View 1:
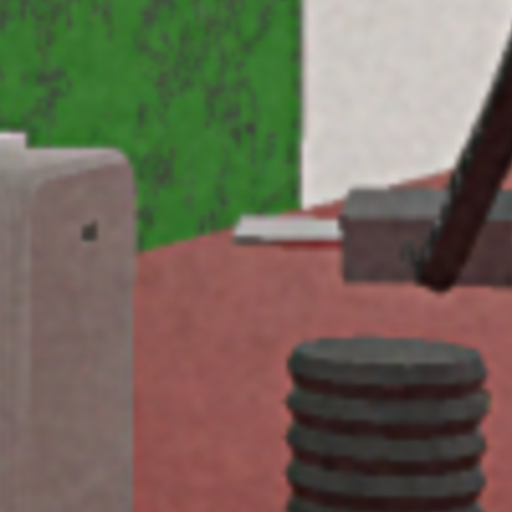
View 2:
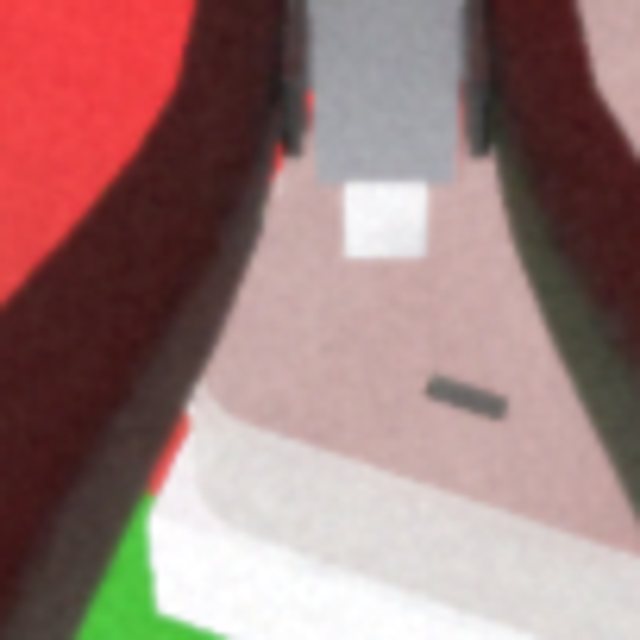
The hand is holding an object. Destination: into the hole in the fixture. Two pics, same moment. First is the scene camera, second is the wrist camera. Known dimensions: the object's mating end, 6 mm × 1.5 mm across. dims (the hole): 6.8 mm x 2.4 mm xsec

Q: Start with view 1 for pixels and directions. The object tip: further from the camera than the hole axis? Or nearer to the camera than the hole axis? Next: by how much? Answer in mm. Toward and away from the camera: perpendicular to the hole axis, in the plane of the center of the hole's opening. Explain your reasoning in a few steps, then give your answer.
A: View 1: leading end at (237, 231), hole at (90, 233)
View 2: leading end at (385, 248), hole at (466, 397)
Let g be the gap along the axis, d the offset away from view 1's camera, and s the offset downward in view 1
s ≈ -1.1 mm
In view 1 it looks 19.2 mm out along the axis: 0.96 g + 0.29 d = 19.2
In view 2 it looks -7.5 mm across the axis (right is positive): -0.96 d + 0.29 s = -7.5
Solving: g = 17.7 mm, d = 7.5 mm
Final answer: 7.5 mm further

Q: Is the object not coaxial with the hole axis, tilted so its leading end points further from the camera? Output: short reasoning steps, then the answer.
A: If it were straight, the object would be seen about 76° from end-on
It's seen about 78° from end-on
Its back end leans 78 - 76 = 2° further from the camera, so its leading end points nearer to the camera
Final answer: No
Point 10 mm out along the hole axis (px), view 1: (164, 236)
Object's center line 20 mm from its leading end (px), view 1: (390, 235)
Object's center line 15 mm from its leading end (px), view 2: (385, 124)
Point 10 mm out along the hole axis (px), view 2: (475, 331)
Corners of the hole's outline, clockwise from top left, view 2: (431, 372), (510, 398), (502, 423), (422, 396)
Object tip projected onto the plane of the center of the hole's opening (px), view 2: (377, 371)
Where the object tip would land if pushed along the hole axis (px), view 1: (106, 226)

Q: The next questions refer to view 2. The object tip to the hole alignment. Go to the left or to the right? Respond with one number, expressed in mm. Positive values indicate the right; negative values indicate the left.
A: 7.4

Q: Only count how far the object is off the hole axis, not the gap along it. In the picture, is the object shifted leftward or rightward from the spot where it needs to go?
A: It's shifted leftward.
